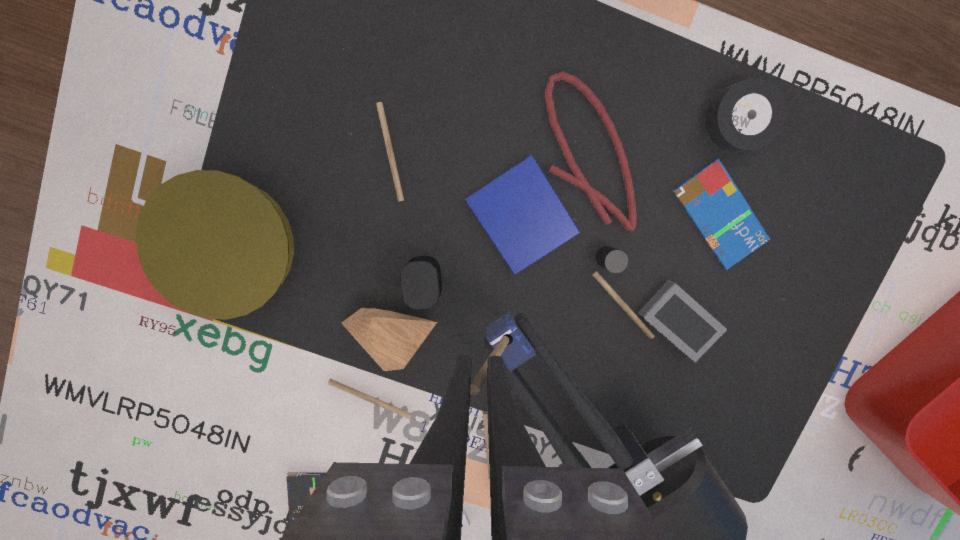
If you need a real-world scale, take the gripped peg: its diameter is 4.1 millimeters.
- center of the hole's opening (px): (507, 339)
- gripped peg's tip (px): (505, 340)
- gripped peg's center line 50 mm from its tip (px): (482, 375)
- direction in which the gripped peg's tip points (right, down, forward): [0.24, -0.09, 0.97]
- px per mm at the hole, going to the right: 1.9
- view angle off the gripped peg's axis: 19 degrees
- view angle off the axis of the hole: 15 degrees
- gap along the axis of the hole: 6.7 mm
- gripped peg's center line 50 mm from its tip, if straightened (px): (509, 374)
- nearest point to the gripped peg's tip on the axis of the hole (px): (507, 342)
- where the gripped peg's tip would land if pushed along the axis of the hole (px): (504, 336)

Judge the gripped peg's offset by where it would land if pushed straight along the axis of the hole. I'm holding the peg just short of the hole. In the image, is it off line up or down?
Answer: up

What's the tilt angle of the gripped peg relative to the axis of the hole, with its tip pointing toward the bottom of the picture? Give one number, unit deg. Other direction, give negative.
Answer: -1

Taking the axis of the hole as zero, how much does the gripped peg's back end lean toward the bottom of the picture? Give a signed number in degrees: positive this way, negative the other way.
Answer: 1

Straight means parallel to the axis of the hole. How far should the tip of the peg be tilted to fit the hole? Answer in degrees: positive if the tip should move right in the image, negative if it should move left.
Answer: -12°

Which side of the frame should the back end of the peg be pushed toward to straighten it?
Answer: Right
